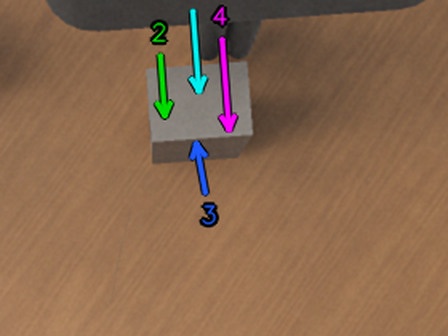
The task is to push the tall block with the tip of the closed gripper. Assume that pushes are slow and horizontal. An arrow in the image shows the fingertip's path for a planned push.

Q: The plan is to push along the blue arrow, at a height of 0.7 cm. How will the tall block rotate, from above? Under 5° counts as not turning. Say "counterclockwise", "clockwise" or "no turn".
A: no turn
